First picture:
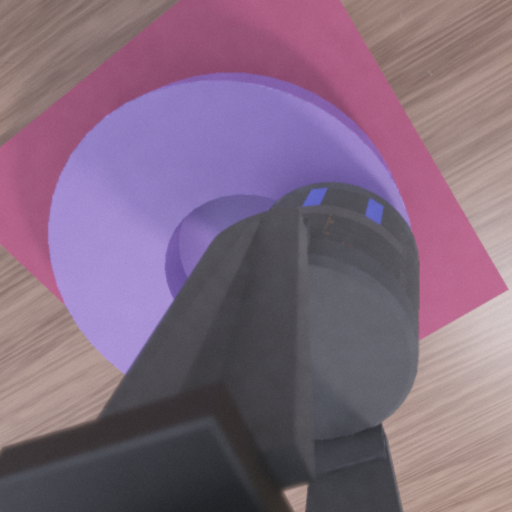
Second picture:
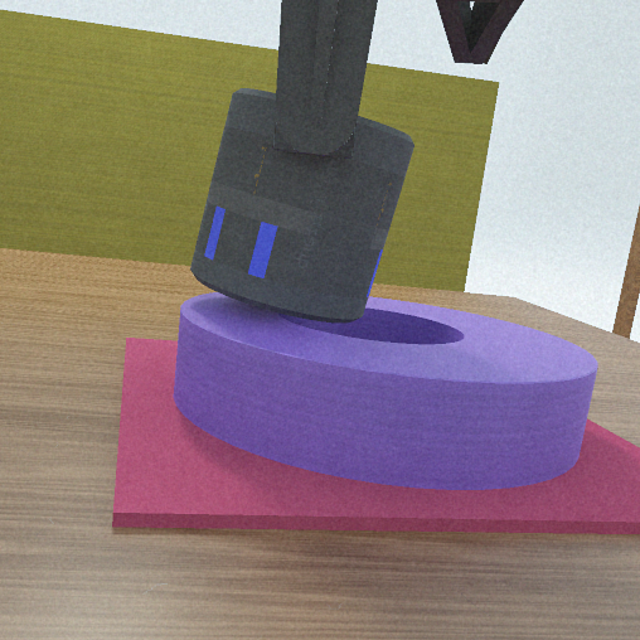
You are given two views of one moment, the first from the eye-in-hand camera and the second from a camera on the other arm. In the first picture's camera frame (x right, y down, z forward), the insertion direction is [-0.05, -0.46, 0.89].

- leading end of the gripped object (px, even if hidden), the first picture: (335,261)
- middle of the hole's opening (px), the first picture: (250,275)
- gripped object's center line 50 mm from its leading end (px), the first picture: (311,338)
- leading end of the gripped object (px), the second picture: (275,295)
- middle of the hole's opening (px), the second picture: (369,322)
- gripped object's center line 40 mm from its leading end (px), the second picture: (308,177)
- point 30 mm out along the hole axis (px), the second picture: (382,231)
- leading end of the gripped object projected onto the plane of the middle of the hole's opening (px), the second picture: (274,308)
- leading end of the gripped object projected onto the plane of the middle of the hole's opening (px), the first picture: (335,256)
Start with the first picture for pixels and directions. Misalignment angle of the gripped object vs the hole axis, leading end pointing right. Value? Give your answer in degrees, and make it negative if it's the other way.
8
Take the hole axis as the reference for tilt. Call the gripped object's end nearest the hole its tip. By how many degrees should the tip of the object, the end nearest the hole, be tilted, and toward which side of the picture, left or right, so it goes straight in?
8° to the left
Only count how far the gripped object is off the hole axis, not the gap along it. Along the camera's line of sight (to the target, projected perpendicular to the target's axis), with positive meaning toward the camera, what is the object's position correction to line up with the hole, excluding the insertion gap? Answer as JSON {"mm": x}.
{"mm": -12.5}
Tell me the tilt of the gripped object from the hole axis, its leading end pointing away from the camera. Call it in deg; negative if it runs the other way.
-3
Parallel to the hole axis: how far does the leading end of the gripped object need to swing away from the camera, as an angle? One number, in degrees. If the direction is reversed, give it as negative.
3
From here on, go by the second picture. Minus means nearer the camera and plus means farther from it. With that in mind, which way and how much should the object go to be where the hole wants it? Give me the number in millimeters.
-3.2 mm
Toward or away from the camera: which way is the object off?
Away from the camera
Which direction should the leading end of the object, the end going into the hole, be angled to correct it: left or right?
right
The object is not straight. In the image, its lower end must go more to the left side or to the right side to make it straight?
right
